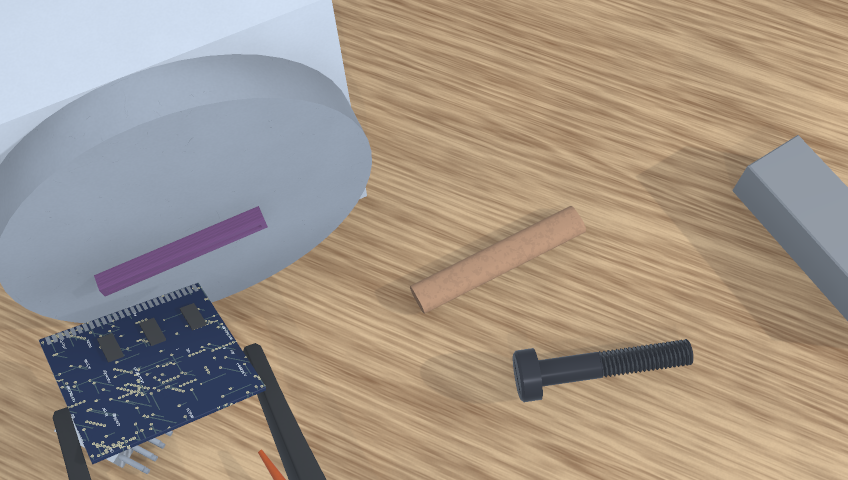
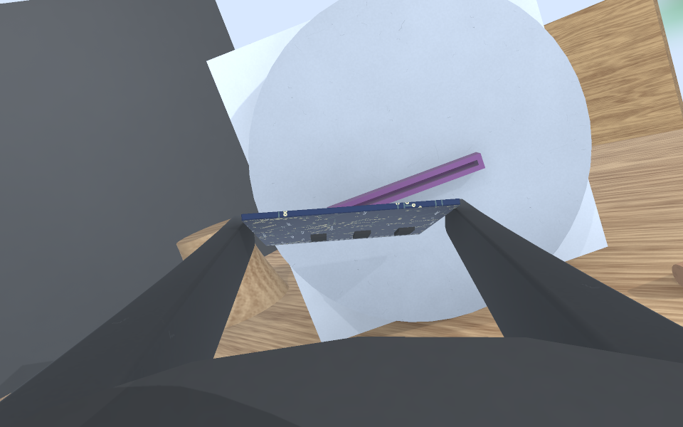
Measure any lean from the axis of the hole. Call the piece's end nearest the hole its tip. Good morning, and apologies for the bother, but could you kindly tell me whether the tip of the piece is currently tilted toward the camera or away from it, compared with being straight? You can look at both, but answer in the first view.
Away
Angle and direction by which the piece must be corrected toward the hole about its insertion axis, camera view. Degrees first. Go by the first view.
16° counterclockwise
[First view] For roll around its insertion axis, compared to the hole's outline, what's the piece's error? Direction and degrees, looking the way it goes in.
Clockwise 16°
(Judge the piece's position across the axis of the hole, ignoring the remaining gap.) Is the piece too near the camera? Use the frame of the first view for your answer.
No
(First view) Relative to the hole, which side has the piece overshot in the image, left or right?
Left
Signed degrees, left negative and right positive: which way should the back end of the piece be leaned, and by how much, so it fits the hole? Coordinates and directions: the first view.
-7°
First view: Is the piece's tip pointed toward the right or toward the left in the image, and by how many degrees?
Toward the left, 7°
